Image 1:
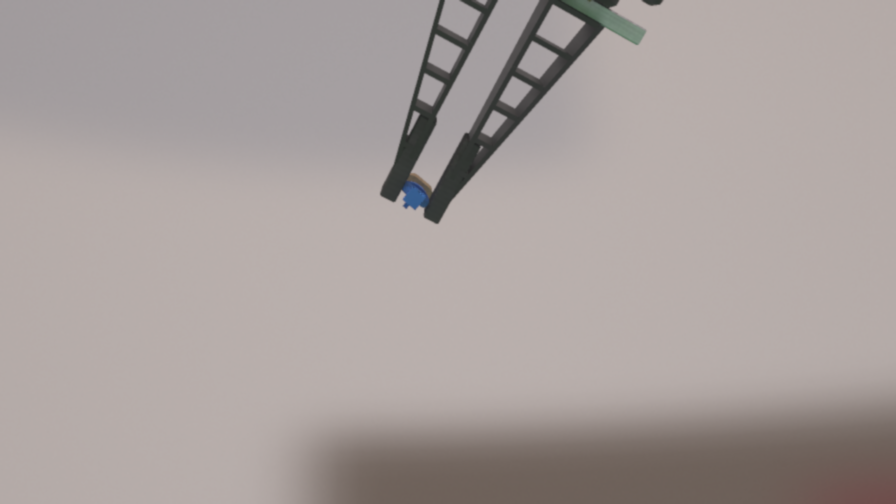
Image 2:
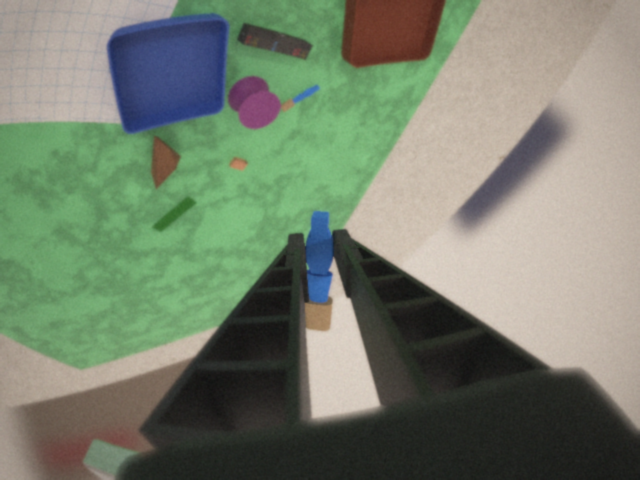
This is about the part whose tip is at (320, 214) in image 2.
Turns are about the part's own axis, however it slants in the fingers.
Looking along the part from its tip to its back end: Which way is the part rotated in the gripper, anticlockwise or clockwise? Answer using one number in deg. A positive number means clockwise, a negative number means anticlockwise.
13
